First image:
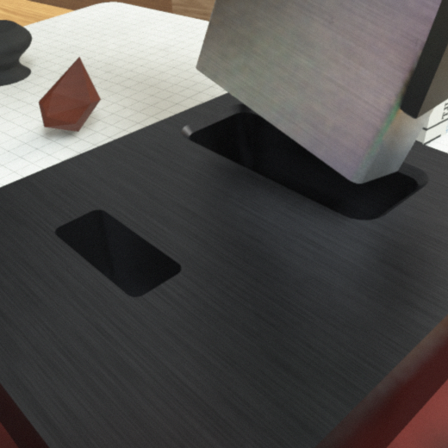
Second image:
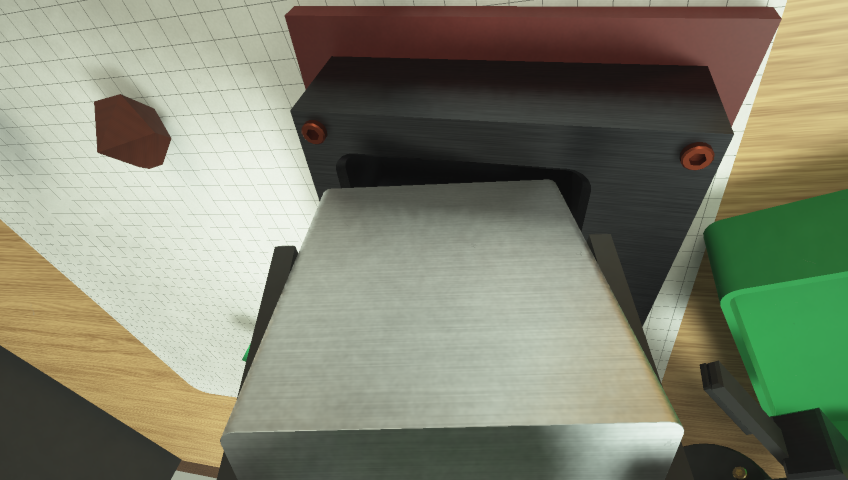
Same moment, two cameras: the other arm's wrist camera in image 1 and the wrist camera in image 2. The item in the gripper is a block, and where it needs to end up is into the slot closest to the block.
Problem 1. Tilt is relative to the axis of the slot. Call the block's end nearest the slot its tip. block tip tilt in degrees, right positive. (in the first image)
-18.8
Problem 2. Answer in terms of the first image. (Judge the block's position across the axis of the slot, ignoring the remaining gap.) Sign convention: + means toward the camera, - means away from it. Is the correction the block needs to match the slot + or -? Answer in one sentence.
The correction is +.
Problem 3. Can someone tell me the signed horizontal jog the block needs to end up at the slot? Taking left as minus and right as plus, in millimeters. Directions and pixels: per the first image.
+1.2 mm
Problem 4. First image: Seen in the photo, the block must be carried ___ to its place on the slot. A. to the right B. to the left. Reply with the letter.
A
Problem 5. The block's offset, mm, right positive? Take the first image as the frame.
-1.2 mm
